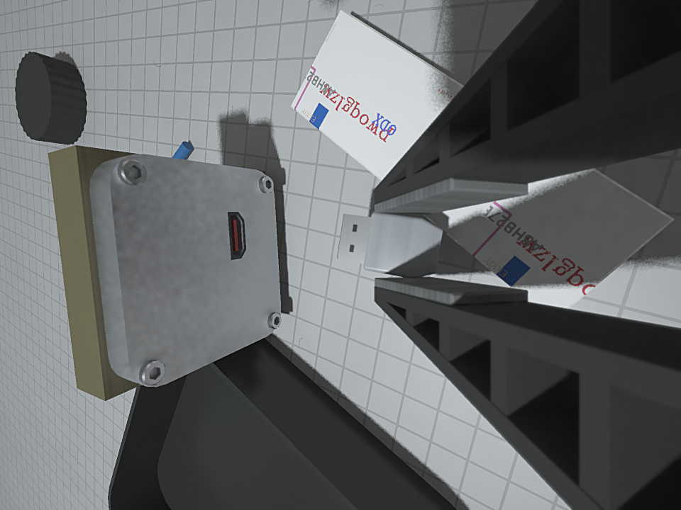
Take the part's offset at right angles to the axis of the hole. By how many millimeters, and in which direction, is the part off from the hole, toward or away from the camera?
4 mm away from the camera
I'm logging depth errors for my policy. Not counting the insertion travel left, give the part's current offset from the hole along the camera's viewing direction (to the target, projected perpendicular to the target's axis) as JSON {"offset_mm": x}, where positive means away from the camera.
{"offset_mm": 4}
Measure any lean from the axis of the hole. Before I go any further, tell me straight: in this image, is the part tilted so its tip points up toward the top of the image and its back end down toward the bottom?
Yes
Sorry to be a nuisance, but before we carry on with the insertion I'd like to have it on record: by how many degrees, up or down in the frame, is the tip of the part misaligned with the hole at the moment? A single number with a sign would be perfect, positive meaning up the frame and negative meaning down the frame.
+9°
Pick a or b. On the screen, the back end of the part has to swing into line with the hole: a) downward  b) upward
b
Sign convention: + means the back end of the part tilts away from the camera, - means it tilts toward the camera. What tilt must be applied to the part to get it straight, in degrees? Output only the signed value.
-13
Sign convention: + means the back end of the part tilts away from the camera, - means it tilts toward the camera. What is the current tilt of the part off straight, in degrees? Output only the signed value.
+13
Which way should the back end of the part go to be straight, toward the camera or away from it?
Toward the camera, by 13°.
